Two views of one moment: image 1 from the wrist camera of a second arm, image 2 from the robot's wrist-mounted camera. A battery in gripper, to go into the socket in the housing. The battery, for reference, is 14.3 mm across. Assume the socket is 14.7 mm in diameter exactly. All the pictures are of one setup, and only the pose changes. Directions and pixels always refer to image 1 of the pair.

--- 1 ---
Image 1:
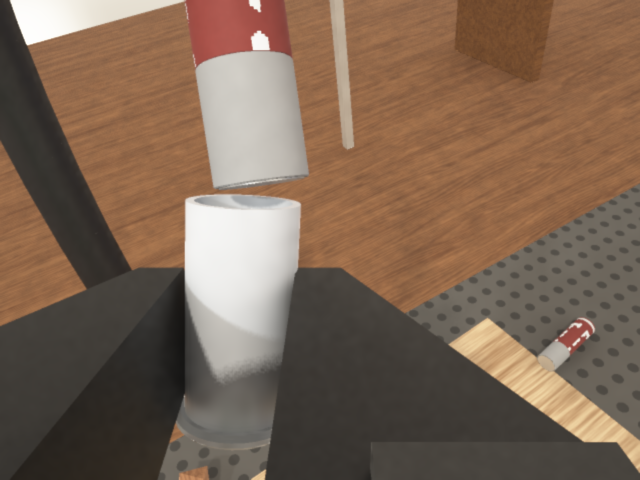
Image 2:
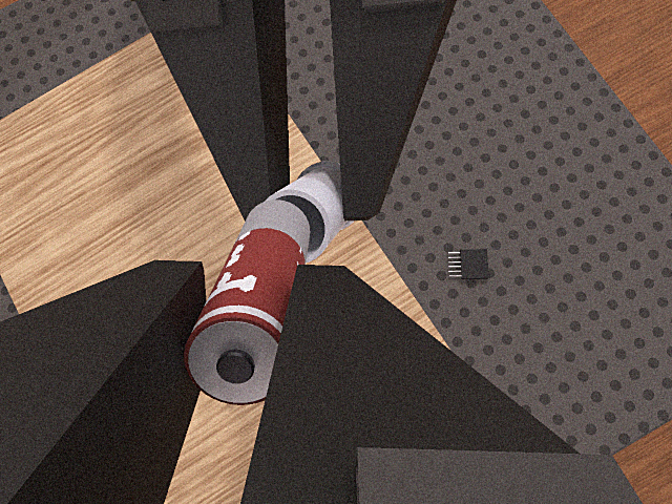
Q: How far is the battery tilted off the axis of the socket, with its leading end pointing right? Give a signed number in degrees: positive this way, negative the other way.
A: 10
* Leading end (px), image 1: [262, 184]

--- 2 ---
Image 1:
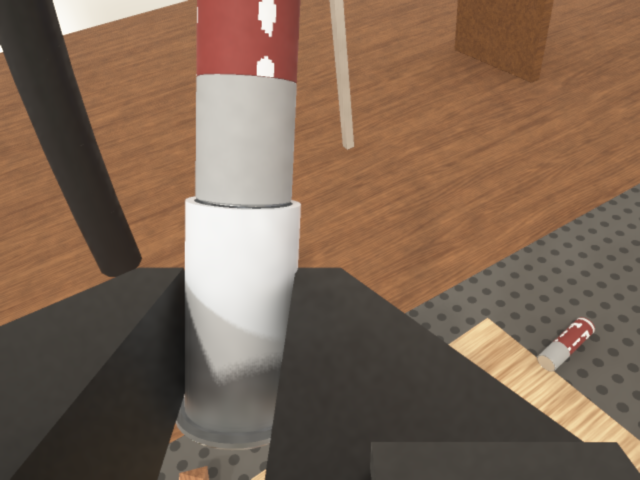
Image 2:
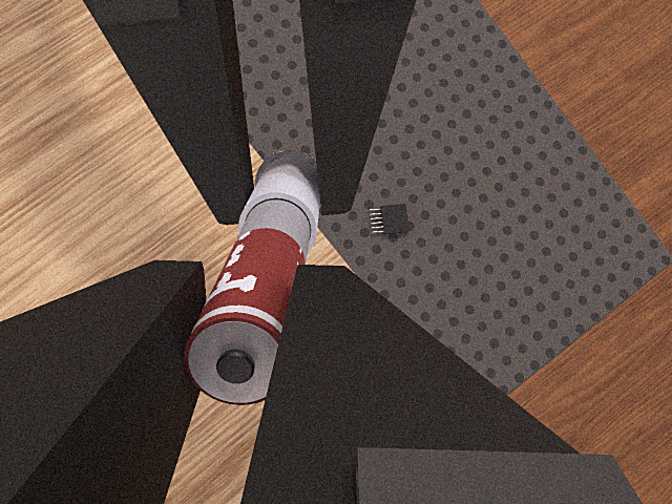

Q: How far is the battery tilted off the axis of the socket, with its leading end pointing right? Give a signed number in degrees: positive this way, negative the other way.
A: 0
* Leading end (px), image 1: [244, 200]

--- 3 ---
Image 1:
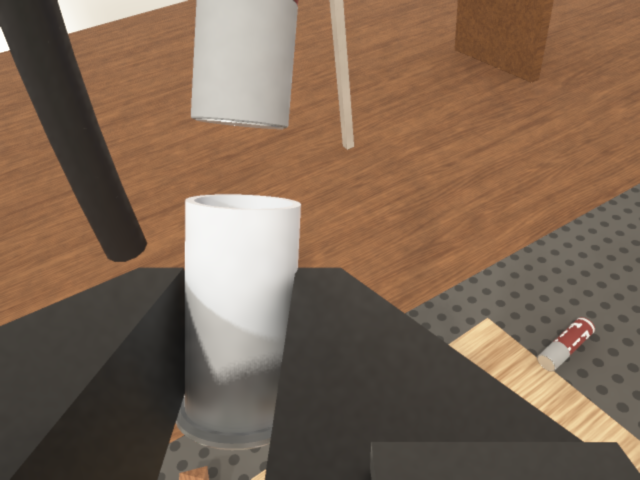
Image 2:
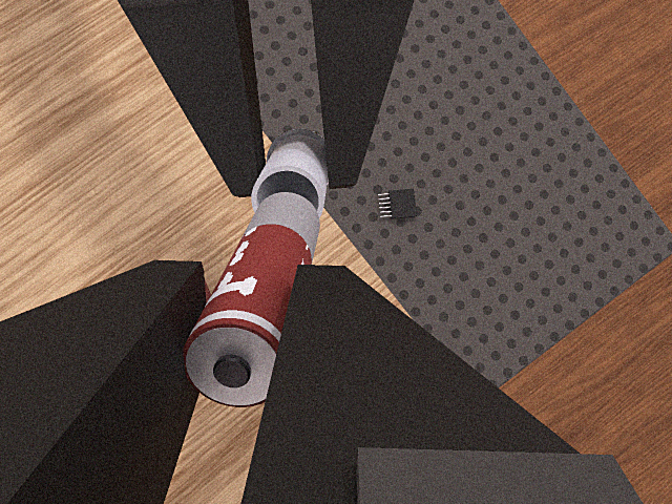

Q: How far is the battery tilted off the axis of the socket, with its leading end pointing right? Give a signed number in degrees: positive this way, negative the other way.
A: -2
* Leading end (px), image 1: [240, 124]
